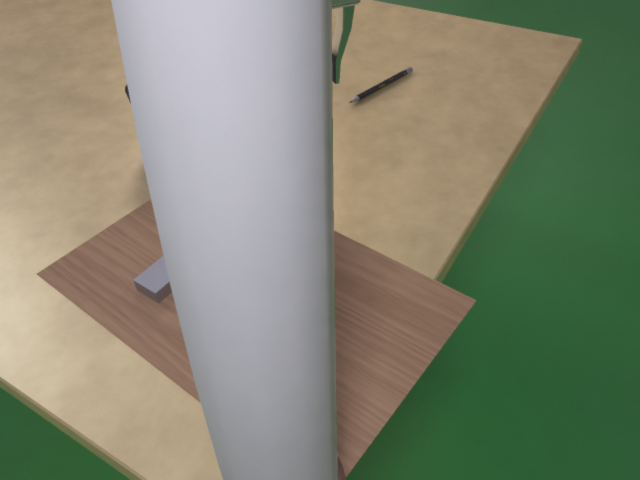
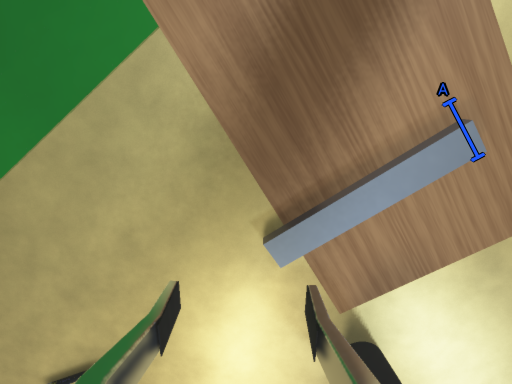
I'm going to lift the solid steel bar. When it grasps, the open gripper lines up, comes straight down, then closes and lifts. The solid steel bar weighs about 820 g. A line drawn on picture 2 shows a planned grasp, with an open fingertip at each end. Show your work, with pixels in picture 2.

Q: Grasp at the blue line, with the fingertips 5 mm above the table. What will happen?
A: Open fingertips: (449, 102) and (478, 157)
Way in: clear.
The fingers overlap it by 11 mm from their tips.
Width at the pads: 31 mm
Once gripped, the pads press on it head-on.
Weight: about 820 g
Center of mass: (365, 198), 103 mm horizontally from the middle of where it's gripped
That's more twist than the pads can resist.
Answer: It swings in the fingers, since they grip too far from its center of mass.
